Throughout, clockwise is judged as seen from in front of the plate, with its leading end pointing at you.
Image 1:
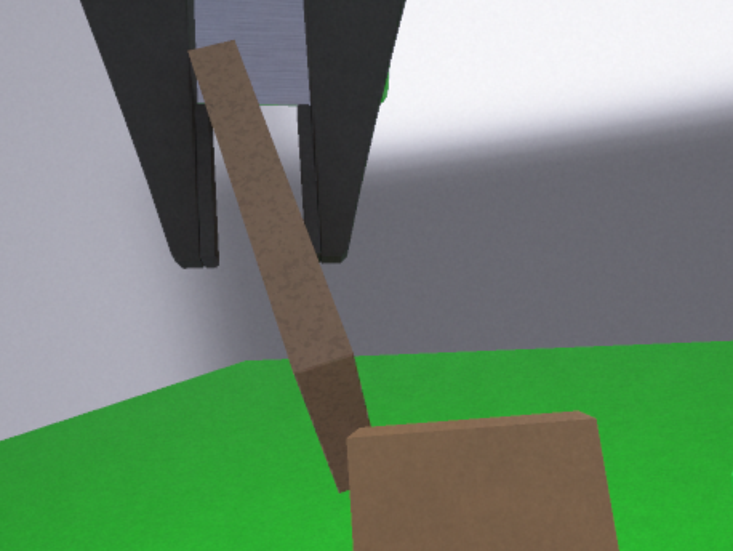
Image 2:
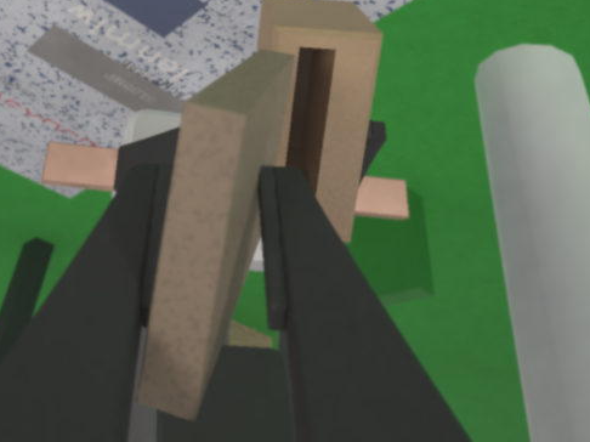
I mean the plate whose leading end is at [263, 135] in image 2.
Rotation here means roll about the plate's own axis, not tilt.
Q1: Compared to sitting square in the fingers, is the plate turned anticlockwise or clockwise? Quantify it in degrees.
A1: anticlockwise, 9°
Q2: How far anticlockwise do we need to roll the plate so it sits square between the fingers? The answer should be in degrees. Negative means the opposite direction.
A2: -9
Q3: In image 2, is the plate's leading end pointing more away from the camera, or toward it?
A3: away
